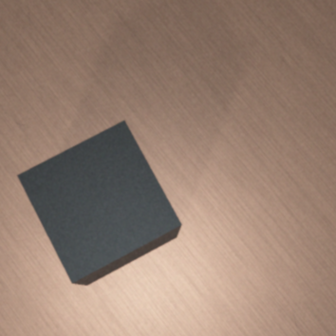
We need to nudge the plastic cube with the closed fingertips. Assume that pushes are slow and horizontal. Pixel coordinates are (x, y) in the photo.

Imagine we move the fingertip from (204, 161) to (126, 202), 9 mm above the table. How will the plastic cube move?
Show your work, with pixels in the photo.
In the photo, it goes mostly left.
The center of mass is at (104, 209). Projected to the push's height, it's at (106, 213).
The push's line passes through the center of mass.
Pushing left, through the center of mass, slides it with almost no turn.
Answer: It slides along with almost no turn.
